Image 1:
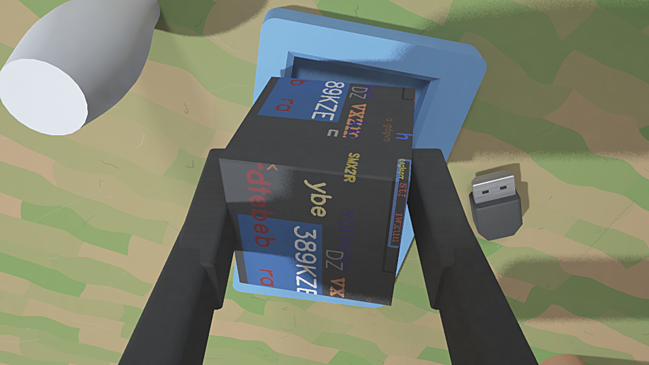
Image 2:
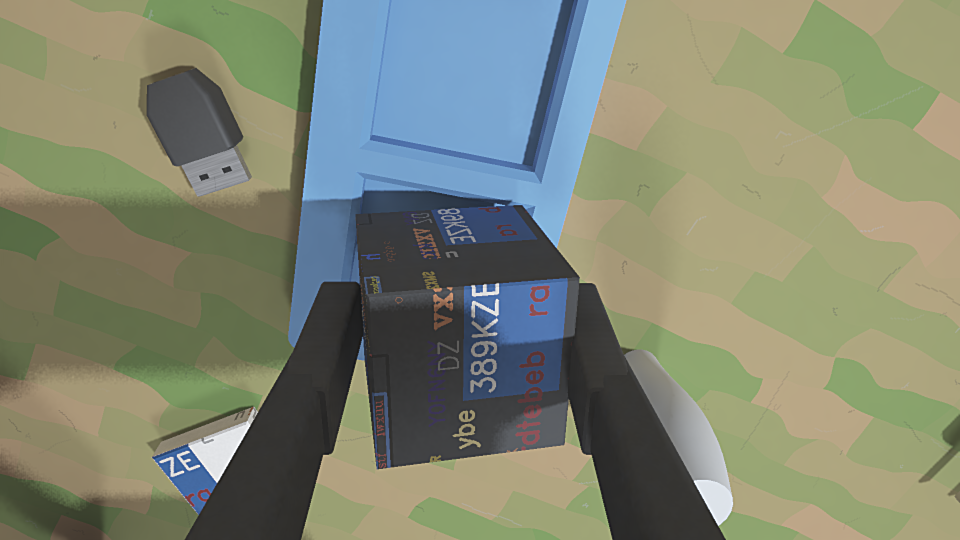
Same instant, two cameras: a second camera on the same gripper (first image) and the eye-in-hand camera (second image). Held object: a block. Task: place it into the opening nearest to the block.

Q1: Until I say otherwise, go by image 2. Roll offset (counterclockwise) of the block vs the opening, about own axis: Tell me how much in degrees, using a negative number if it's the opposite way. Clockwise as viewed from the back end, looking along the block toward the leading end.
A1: 11
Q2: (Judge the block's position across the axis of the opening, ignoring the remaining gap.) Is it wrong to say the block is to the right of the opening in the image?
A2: No
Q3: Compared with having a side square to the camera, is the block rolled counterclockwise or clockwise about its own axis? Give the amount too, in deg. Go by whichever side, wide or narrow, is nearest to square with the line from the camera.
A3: Clockwise, 18°
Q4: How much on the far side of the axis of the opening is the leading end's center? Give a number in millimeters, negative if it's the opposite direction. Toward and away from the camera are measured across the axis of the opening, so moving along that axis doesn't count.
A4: 0.2
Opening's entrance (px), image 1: [348, 131]
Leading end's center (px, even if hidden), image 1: [340, 142]
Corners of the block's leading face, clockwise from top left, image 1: [273, 77], [413, 89], [398, 200], [281, 186]
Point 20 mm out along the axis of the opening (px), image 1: [351, 168]
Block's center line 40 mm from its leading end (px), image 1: [313, 233]
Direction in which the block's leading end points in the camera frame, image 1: [0.19, -0.60, 0.78]
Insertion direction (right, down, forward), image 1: [0.00, -0.61, 0.79]
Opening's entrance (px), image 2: [430, 270]
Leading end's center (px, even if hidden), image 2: [440, 284]
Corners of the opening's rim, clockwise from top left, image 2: [362, 180], [525, 211], [491, 348], [342, 324]
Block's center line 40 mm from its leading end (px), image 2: [473, 372]
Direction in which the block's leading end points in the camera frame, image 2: [-0.21, -0.42, 0.89]
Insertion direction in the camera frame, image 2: [-0.02, -0.42, 0.91]
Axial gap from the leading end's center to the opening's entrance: 7.3 mm
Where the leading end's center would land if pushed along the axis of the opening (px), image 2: [441, 271]
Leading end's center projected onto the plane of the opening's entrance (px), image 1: [339, 130]
